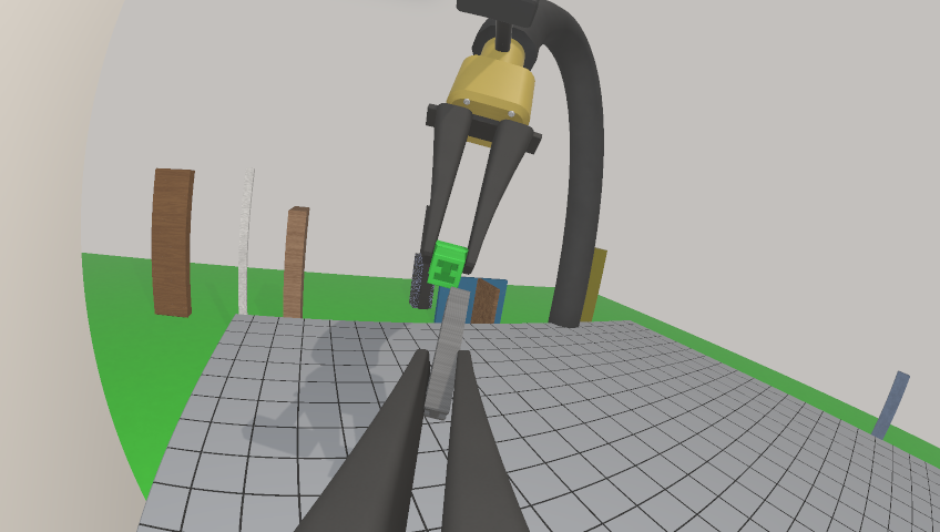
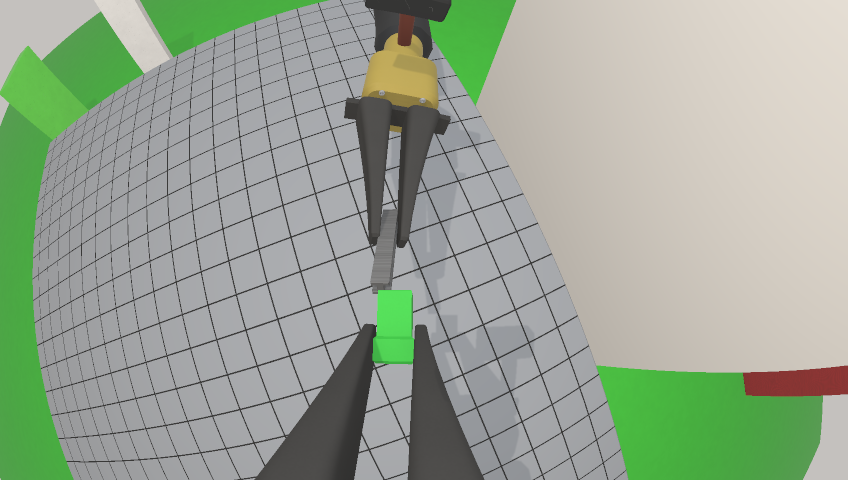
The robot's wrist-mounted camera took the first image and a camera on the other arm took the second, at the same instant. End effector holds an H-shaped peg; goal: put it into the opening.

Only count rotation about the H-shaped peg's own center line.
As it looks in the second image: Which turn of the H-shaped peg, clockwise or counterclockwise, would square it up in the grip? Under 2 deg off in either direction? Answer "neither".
Clockwise
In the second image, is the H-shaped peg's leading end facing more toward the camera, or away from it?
Toward
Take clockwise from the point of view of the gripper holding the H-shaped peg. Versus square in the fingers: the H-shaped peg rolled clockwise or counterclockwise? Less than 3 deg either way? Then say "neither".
Clockwise
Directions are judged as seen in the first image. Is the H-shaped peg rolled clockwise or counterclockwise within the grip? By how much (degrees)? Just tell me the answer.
Clockwise, 15 deg
